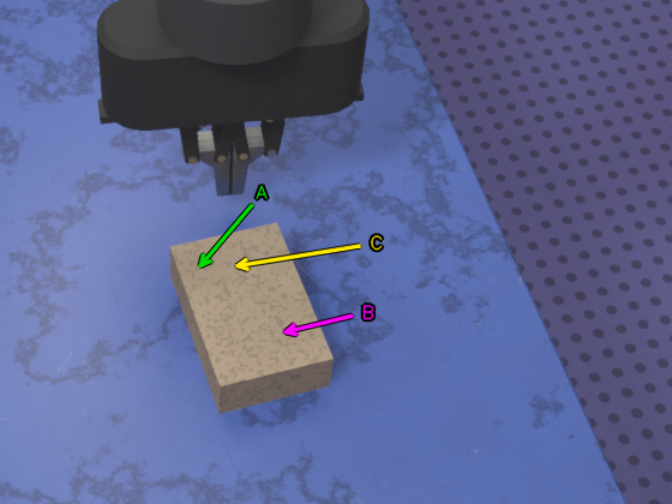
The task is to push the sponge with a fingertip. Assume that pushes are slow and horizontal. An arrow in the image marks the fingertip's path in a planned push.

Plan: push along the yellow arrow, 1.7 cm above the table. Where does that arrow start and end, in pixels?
From (359, 246) to (237, 265)

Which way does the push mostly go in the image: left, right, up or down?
left

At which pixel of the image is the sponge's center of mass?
(248, 315)

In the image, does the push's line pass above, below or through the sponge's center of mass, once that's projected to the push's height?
Above it

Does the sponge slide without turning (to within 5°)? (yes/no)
no
